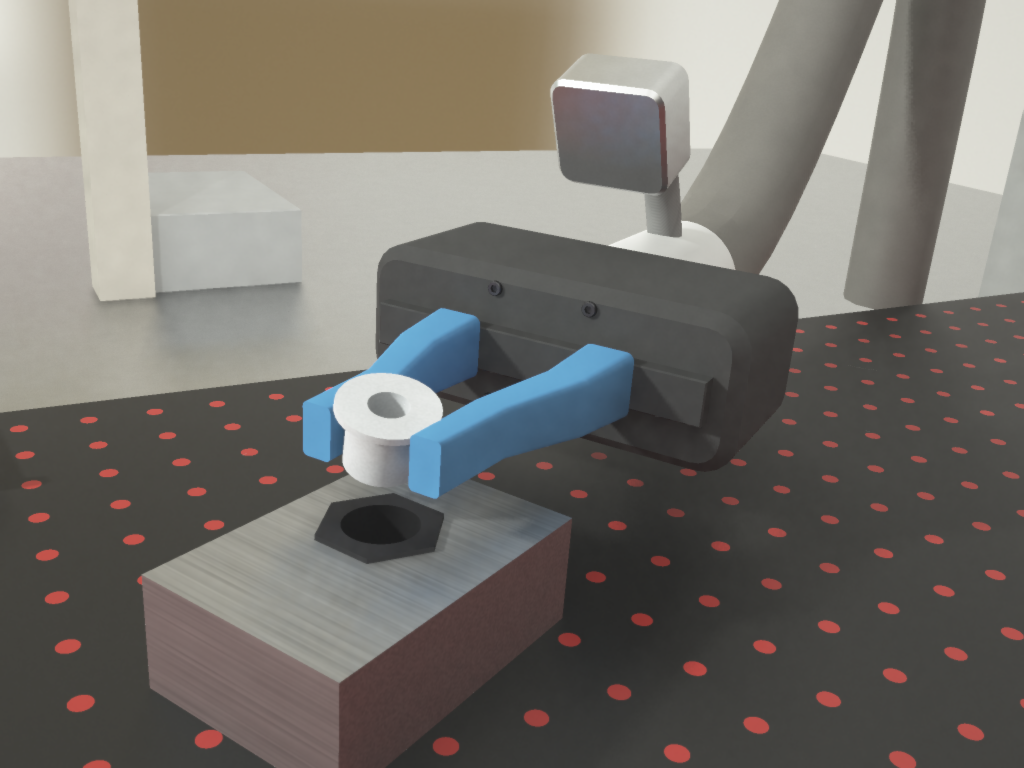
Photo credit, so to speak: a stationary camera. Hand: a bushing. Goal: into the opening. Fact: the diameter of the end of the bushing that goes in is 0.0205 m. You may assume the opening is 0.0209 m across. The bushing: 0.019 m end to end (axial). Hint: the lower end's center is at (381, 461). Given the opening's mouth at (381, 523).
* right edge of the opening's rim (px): (421, 524)
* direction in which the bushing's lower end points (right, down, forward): [-0.18, 0.80, 0.57]
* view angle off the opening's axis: 61°
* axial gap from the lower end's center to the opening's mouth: 12.7 mm
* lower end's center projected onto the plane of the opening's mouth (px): (380, 503)
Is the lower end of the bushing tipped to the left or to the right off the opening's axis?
left
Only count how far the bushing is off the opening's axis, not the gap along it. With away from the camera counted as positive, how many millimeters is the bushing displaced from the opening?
11.0 mm
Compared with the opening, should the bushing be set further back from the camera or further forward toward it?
Further forward
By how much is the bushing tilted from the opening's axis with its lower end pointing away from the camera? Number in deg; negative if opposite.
15
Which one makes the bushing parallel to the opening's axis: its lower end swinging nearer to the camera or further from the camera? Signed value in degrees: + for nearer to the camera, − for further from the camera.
15
